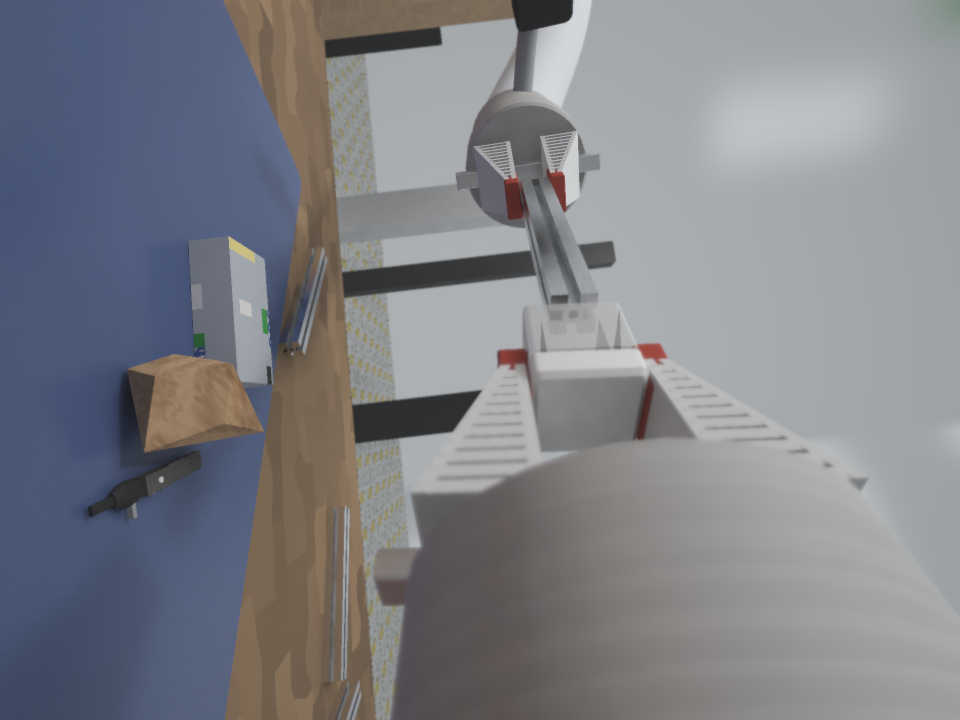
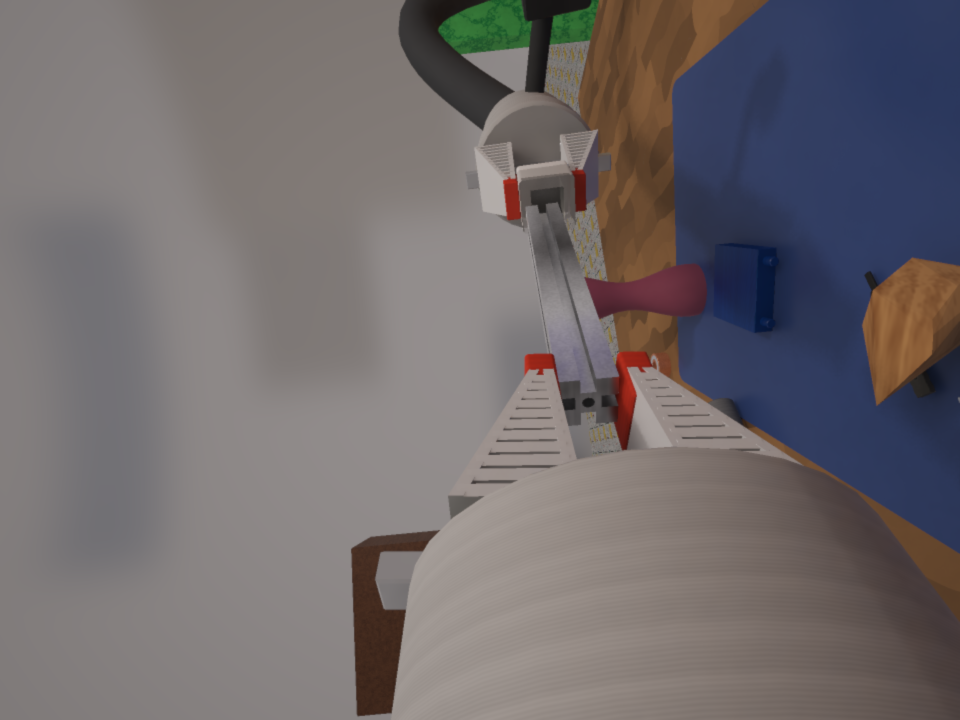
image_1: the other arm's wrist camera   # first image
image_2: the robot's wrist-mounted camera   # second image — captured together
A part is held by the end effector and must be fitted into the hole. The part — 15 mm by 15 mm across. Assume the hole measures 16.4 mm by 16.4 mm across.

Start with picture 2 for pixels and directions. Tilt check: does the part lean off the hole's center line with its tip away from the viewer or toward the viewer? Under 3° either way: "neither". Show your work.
If it were straight, the part would be seen about 19° from end-on
It's seen about 21° from end-on
Its rear end leans 21 - 19 = 2° away from the viewer, so its tip points toward the viewer
Answer: neither
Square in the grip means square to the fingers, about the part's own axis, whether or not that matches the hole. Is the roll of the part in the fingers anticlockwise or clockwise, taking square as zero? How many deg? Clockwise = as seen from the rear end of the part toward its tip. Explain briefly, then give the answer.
Across its tip, its midline runs from (526, 222) to (558, 218)
Square in the fingers, that would run from (526, 220) to (558, 219)
So it's rolled about 5° anticlockwise
Answer: 5° anticlockwise
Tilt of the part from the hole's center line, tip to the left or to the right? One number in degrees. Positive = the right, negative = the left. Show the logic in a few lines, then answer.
Tip at (542, 220)
50 mm back along its center line: (553, 265)
If it were straight, that would be at (553, 262)
The difference has a component of 0.1 px to the left
At about 2.62 px/mm, that's 0.1 / 2.62 = 0.0 mm
Its rear end leans asin(0.0 / 50) = 0° that way
Answer: 0
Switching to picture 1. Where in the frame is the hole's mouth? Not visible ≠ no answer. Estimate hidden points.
(568, 343)
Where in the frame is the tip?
(573, 314)
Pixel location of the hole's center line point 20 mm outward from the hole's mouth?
(559, 308)
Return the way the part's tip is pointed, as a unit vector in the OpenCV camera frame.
[0.01, 0.56, -0.83]
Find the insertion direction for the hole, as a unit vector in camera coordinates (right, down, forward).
[0.00, 0.58, -0.81]
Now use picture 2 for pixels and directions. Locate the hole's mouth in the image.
(547, 205)
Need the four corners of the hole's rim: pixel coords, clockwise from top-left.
(530, 190), (563, 186), (565, 218), (532, 222)
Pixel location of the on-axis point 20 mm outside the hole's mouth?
(551, 218)
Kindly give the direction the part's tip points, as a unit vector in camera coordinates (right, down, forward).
[0.02, -0.56, 0.83]
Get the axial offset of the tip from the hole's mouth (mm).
17.6
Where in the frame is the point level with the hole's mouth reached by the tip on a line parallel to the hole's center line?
(539, 208)
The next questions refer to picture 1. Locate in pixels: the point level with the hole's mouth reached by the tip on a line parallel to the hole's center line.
(582, 346)
